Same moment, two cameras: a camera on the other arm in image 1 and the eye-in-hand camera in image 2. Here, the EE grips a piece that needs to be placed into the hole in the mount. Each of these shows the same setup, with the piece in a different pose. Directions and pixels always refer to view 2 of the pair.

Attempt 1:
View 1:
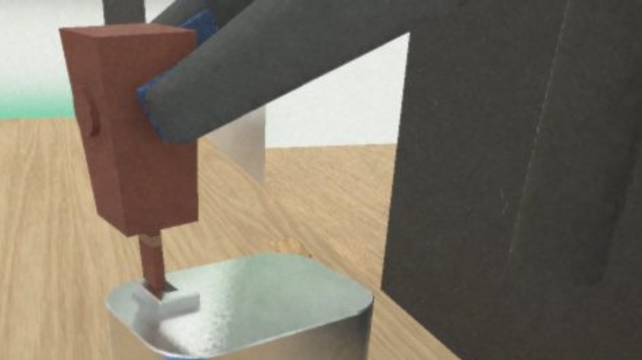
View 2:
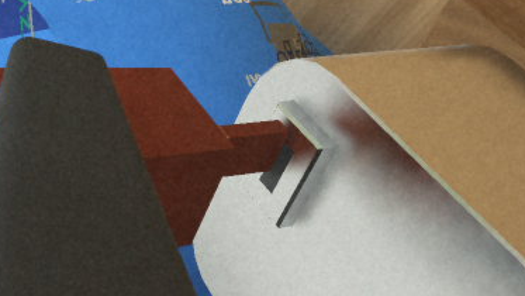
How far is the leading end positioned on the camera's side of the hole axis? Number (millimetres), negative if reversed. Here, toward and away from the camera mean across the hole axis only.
+0.6
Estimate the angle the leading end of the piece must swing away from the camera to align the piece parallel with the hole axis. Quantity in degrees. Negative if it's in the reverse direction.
+3.3
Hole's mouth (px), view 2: [276, 166]
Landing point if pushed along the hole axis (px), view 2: [277, 145]

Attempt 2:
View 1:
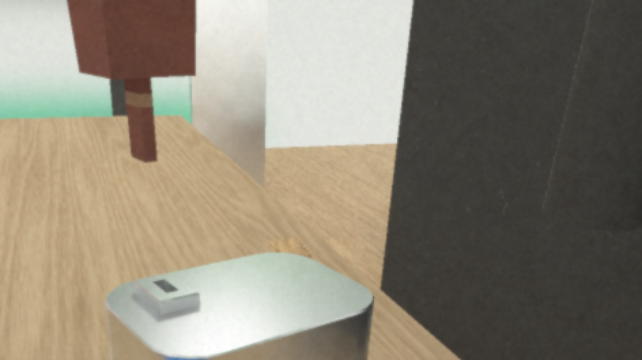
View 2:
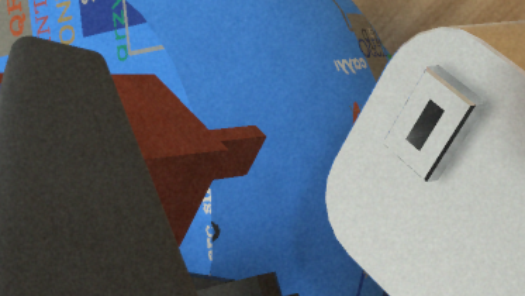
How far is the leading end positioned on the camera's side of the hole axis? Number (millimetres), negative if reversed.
-5.5
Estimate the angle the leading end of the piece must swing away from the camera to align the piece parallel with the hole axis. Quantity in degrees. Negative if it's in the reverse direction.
-0.9
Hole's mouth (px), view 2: [424, 125]
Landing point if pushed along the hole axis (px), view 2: [390, 128]

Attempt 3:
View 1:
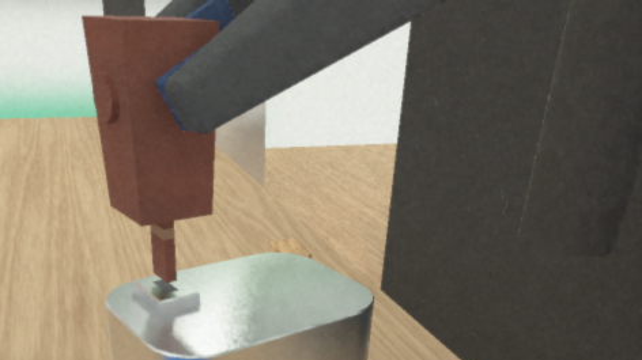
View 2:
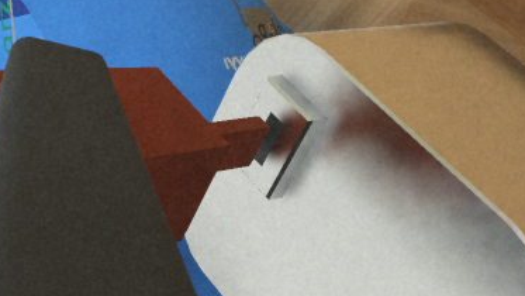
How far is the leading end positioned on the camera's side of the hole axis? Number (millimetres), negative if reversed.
0.0
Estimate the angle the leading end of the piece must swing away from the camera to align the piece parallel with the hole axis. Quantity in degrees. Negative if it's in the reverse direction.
0.0
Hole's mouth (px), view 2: [266, 139]
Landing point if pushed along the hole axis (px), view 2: [266, 139]
